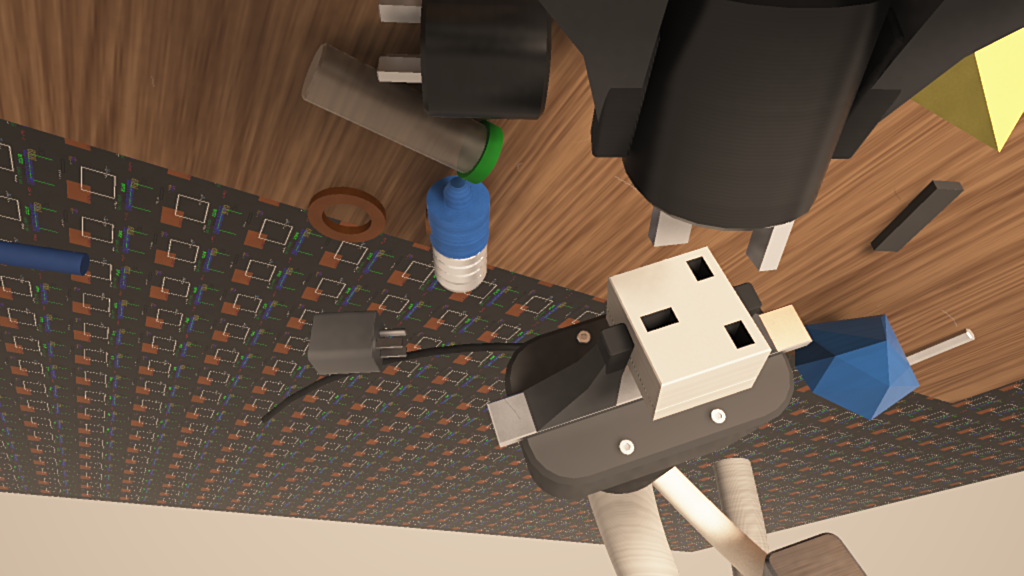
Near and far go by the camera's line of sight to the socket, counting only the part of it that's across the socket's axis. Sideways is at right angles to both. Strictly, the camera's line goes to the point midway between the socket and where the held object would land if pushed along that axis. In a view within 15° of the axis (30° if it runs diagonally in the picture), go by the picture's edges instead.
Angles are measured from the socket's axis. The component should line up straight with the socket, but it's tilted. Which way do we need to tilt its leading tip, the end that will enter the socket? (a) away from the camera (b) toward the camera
a

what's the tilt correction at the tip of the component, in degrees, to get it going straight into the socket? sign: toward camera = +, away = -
-17°

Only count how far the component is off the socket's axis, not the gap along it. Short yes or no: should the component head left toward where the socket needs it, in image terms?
No

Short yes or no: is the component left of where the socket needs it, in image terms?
Yes

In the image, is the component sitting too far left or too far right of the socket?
Left

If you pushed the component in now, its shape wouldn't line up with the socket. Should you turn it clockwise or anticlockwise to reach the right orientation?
Turn it anticlockwise.

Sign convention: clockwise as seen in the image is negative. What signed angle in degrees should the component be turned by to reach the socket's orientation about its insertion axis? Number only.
6

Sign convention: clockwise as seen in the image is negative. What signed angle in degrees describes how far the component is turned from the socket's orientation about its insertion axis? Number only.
-6

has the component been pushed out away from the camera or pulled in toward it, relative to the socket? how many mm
pushed out away from the camera, 1.9 mm
